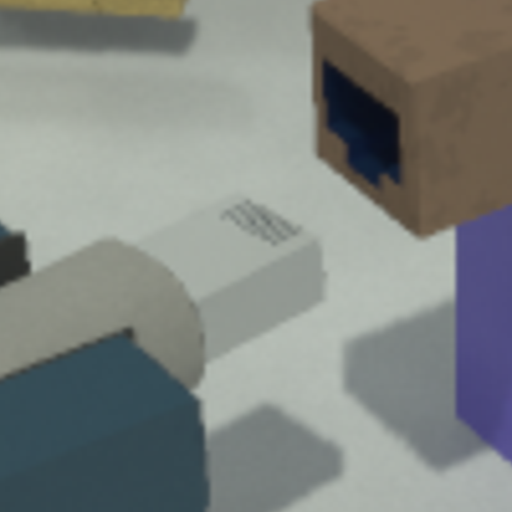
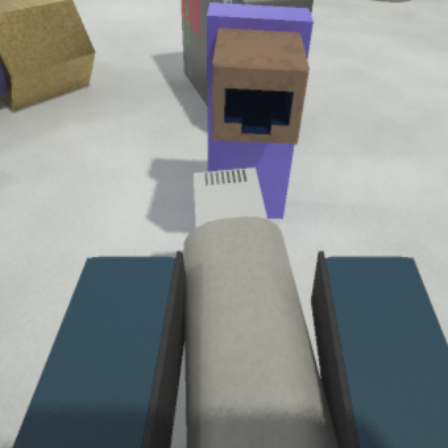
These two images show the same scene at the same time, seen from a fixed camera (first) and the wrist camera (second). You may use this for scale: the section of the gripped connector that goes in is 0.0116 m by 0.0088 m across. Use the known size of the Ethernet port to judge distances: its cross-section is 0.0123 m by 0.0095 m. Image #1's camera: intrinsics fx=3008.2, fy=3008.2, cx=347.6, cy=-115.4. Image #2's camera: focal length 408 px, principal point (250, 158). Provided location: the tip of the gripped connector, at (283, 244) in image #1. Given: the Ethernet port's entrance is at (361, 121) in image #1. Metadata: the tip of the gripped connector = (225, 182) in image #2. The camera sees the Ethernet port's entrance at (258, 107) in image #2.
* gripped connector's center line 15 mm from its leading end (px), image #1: (151, 311)
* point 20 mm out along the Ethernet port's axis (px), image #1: (163, 194)
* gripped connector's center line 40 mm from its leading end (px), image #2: (256, 410)
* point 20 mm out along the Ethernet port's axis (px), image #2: (260, 178)
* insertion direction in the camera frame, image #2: [0.00, -0.61, 0.79]
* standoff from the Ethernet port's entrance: 5.2 mm
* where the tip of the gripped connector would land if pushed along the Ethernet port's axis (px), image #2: (226, 165)
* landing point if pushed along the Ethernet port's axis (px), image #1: (332, 225)

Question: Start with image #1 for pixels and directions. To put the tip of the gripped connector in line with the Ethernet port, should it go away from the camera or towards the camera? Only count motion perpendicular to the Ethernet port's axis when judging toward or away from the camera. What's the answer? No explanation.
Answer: towards

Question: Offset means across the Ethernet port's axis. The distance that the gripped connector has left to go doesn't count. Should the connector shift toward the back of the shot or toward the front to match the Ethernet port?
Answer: Toward the front

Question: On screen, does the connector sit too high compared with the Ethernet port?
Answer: No

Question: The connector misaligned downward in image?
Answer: Yes

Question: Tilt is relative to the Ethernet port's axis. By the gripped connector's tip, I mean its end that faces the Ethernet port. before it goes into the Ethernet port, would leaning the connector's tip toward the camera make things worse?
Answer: no

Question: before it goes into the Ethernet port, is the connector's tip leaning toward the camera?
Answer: no

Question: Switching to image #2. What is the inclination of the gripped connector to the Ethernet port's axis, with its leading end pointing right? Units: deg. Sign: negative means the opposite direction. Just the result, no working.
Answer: -8.0

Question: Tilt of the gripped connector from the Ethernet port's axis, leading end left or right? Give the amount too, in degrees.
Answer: left, 8.0°
